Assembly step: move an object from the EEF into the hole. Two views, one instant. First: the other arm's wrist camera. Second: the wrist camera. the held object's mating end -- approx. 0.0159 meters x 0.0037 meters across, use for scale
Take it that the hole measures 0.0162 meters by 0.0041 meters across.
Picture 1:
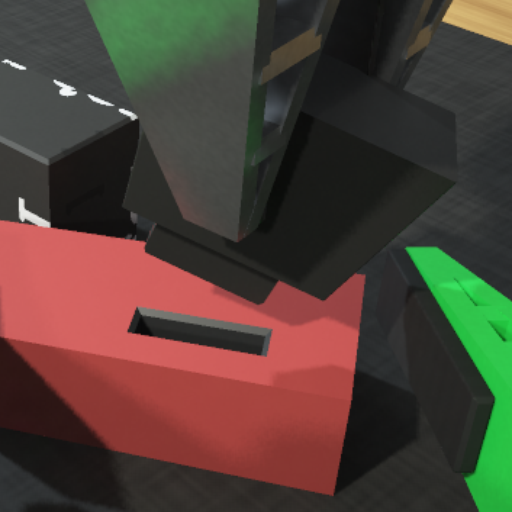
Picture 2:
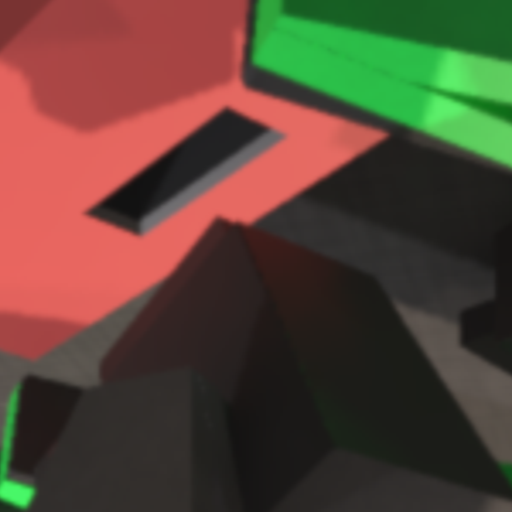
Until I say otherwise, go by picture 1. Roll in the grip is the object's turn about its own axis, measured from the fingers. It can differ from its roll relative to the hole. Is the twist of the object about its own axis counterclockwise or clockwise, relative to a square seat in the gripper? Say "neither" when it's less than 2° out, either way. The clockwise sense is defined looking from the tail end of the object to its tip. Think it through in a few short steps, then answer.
Across its tip, its midline runs from (148, 244) to (260, 296)
Square in the fingers, that would run from (158, 232) to (251, 309)
So it's rolled about 25° counterclockwise
Final answer: Counterclockwise

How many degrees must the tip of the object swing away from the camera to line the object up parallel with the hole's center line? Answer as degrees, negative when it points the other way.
-3

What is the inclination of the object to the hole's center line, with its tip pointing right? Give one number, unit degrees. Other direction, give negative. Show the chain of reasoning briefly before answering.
Tip at (203, 270)
20 mm back along its center line: (278, 145)
If it were straight, that would be at (214, 126)
The difference has a component of 65.6 px right
At about 9.17 px/mm, that's 65.6 / 9.17 = 7.2 mm
Its tail end leans asin(7.2 / 20) = 21° that way, so its tip points left
Final answer: -21

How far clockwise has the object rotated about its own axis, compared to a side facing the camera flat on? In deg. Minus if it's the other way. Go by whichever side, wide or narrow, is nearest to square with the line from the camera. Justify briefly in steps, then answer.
Across its tip, its midline runs from (148, 244) to (260, 296)
Square to the camera, that would run from (150, 239) to (258, 301)
So it's rolled about 9° counterclockwise
Final answer: -9
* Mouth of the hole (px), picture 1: (199, 330)
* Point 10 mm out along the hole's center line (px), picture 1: (204, 267)
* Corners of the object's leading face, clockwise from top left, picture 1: (150, 236), (261, 287), (258, 305), (145, 252)
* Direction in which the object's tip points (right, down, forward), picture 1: [-0.31, 0.70, 0.64]
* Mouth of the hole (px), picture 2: (180, 176)
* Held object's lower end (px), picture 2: (176, 298)
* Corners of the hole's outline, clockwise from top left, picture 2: (95, 213), (227, 114), (274, 136), (138, 230)
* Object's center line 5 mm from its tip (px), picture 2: (189, 350)
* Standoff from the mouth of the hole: 9.6 mm
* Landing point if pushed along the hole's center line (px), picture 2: (180, 176)
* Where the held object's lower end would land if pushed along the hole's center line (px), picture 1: (199, 330)

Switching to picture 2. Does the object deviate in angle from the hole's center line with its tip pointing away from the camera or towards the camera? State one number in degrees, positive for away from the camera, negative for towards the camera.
17

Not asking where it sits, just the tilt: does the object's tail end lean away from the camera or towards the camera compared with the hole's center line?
Towards

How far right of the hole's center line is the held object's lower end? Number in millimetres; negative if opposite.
0.0

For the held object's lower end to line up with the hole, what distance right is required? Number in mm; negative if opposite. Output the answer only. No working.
0.0
